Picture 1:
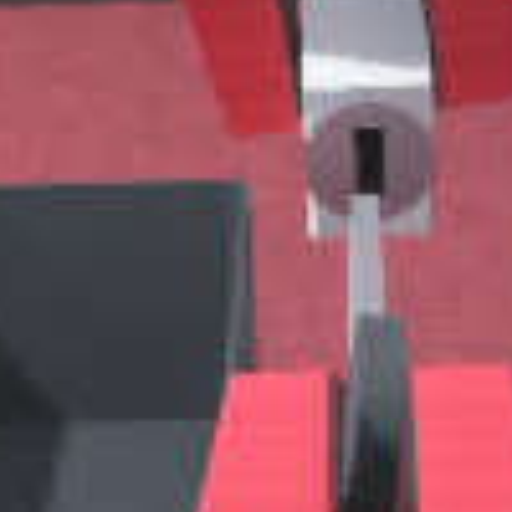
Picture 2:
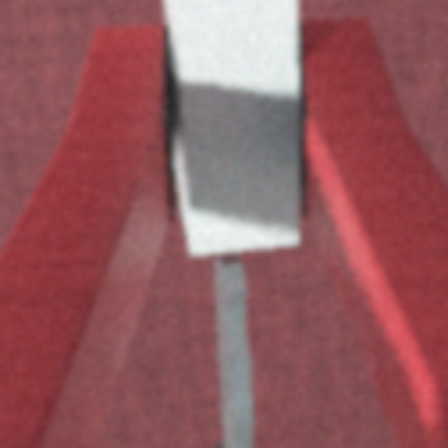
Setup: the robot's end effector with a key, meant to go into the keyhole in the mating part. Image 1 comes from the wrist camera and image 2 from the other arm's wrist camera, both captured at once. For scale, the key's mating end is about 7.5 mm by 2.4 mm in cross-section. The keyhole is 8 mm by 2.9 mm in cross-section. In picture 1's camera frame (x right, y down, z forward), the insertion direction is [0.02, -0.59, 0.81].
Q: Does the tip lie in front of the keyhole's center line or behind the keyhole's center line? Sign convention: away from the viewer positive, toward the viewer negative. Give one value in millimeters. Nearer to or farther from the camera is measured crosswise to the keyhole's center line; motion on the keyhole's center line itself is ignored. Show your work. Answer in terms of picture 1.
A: Picture 1: tip at (363, 210), keyhole at (369, 163)
Picture 2: tip at (229, 259), keyhole at (235, 204)
Let g be the gap along the axis, d the offset away from picture 1's camera, and s the offset to the right in picture 1
s ≈ -0.9 mm
In picture 1 it looks 4.5 mm out along the axis: 0.48 g + 0.88 d = 4.5
In picture 2 it looks 6.7 mm out along the axis: 0.78 g - 0.62 d - 0.06 s = 6.7
Solving: g = 8.8 mm, d = 0.3 mm
Final answer: 0.3
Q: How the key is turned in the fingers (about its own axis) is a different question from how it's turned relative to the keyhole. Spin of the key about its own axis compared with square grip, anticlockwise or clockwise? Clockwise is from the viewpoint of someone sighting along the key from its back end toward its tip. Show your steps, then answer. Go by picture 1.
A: Across its tip, its midline runs from (350, 209) to (375, 211)
Square in the fingers, that would run from (350, 211) to (375, 209)
So it's rolled about 7° clockwise
Final answer: clockwise
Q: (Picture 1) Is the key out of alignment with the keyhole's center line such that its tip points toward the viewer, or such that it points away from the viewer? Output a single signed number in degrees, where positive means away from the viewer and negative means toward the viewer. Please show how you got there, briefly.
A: If it were straight, the key would be seen about 30° from end-on
It's seen about 25° from end-on
Its back end leans 30 - 25 = 5° toward the viewer, so its tip points away from the viewer
Final answer: 5
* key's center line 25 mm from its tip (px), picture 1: (367, 331)
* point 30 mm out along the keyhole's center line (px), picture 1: (377, 324)
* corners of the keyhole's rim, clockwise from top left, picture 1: (353, 128), (383, 126), (385, 197), (356, 198)
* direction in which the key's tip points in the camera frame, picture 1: [0.03, -0.52, 0.85]
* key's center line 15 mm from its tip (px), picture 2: (234, 354)
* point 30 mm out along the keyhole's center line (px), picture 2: (242, 383)
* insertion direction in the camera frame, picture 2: [-0.06, -0.81, -0.59]
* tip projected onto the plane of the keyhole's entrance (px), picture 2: (227, 203)
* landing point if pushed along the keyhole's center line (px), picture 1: (361, 166)
